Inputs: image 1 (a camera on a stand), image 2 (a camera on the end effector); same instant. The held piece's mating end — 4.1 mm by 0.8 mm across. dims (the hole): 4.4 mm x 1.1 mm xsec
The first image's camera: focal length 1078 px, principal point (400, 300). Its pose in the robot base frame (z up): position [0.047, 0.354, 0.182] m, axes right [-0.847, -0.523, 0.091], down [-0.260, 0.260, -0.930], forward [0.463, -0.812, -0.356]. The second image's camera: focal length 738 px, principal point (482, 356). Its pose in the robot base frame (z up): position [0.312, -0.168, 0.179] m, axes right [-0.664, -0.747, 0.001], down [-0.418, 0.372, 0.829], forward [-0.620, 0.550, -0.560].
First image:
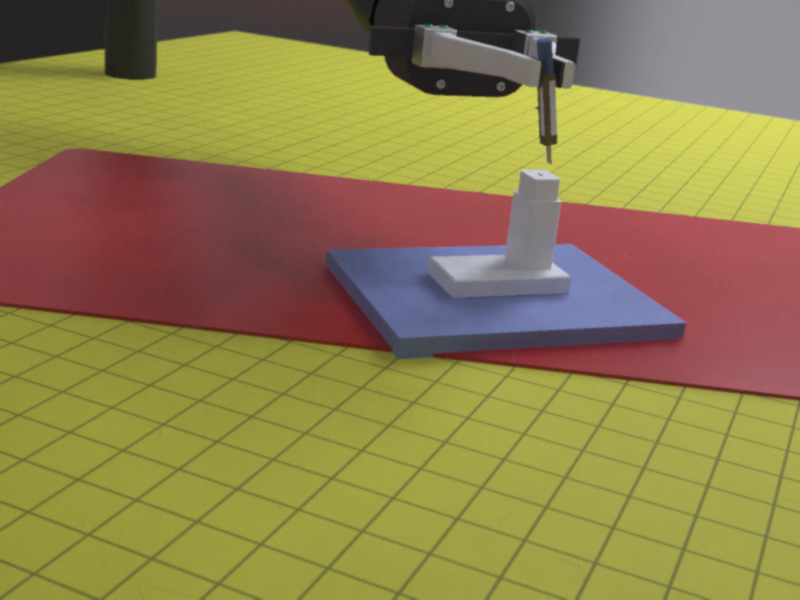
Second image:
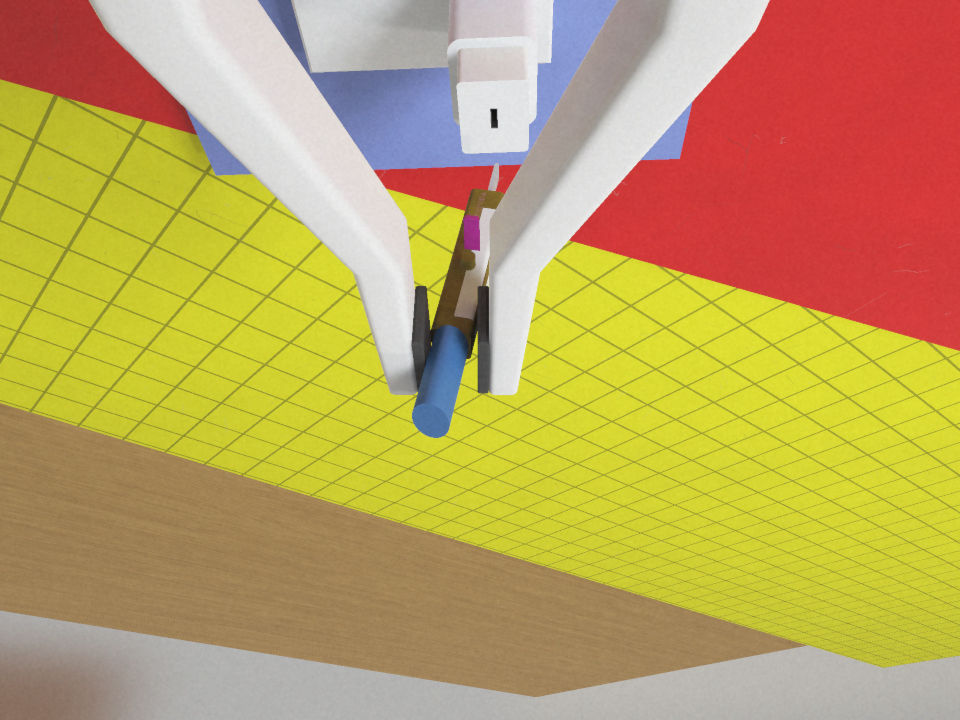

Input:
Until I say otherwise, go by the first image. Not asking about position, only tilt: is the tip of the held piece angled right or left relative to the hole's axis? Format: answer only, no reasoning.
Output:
Right
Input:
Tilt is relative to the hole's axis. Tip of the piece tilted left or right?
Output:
Right
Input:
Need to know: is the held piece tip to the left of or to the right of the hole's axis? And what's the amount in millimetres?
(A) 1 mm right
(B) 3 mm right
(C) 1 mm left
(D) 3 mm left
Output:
B
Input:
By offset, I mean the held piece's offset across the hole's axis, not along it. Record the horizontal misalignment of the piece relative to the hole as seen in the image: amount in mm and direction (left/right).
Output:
3 mm right
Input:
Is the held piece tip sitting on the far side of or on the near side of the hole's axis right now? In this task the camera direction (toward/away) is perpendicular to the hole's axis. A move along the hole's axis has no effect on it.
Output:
Near side
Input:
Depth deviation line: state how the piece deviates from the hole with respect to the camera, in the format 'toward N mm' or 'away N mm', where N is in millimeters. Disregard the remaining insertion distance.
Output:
toward 6 mm
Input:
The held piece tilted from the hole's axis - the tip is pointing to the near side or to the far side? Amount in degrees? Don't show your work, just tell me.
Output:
Far side, 5°
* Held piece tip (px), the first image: (549, 163)
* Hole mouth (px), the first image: (540, 174)
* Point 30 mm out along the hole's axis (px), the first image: (549, 111)
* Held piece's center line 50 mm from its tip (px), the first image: (545, 55)
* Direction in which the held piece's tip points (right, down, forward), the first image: [0.09, 0.91, 0.40]
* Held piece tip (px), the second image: (496, 170)
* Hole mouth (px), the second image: (494, 118)
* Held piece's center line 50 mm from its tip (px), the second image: (440, 385)
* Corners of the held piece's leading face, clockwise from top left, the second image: (495, 162), (499, 163), (498, 179), (494, 178)
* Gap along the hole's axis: 7 mm
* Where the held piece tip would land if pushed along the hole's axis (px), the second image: (496, 145)
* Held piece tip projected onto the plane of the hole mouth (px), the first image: (547, 178)
